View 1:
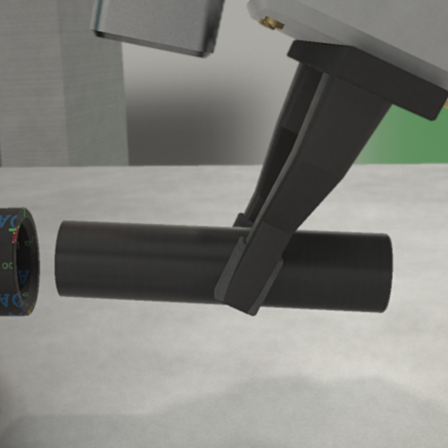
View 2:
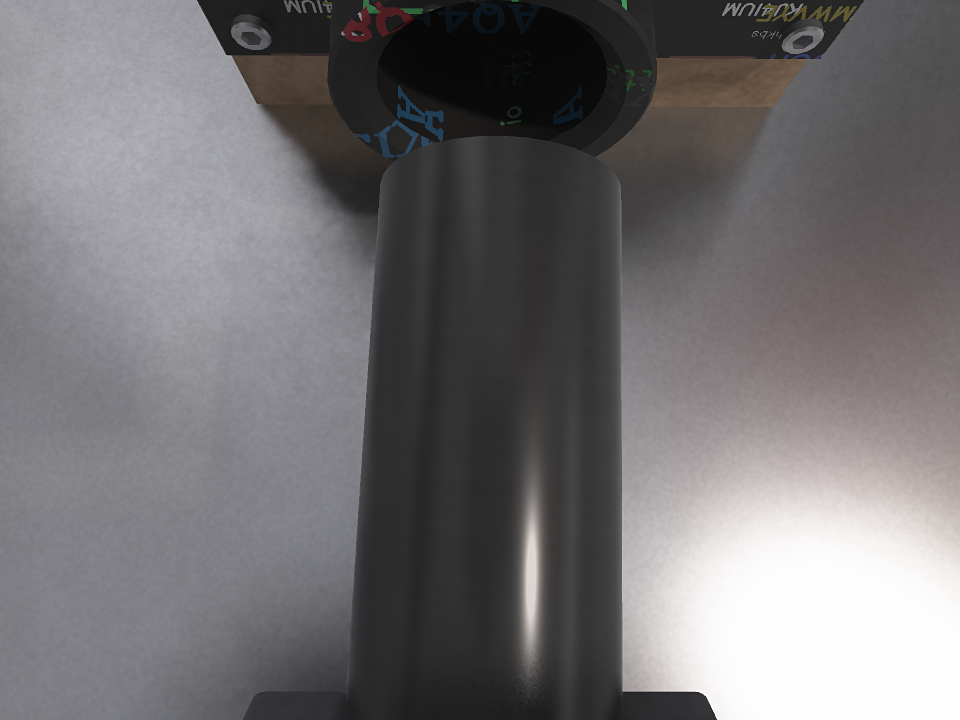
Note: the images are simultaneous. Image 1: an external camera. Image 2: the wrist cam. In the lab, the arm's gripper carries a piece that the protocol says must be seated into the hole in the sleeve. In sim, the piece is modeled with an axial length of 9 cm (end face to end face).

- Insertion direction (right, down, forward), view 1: [-1.00, 0.02, 0.10]

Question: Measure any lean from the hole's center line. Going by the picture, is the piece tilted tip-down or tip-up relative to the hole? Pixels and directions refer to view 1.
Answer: tip-up

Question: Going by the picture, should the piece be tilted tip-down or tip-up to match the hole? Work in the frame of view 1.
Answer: tip-down
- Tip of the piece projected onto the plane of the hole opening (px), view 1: (28, 259)
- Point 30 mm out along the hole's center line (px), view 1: (132, 259)
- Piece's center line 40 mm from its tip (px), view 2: (484, 660)

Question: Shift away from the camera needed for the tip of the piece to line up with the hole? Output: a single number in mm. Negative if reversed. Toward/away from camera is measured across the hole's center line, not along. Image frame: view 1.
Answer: -0.6

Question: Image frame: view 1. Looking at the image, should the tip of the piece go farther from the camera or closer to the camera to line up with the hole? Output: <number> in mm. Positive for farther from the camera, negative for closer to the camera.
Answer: -0.6
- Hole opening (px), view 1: (27, 261)
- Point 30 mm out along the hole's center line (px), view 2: (493, 411)
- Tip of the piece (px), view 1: (63, 258)

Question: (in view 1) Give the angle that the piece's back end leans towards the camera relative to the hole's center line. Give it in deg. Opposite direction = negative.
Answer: +1.1
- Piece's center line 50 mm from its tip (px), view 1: (239, 266)
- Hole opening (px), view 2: (491, 103)
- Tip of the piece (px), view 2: (500, 197)
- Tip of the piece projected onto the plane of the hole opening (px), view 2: (499, 100)

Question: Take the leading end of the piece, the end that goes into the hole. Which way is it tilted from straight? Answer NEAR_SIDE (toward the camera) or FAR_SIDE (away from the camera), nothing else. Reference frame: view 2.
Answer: NEAR_SIDE
